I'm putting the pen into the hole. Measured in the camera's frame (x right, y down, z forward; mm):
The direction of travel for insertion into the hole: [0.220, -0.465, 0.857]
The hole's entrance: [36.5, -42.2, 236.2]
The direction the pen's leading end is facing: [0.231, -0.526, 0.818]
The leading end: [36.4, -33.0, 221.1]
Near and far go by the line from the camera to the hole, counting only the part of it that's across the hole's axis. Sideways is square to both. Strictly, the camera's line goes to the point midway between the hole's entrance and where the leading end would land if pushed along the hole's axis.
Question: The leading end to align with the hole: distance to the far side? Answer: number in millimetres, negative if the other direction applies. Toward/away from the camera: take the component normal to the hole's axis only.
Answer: -0.3

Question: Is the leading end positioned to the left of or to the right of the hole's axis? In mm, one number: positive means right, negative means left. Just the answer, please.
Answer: 3.9

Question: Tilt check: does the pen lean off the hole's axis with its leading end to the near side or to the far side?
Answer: near side
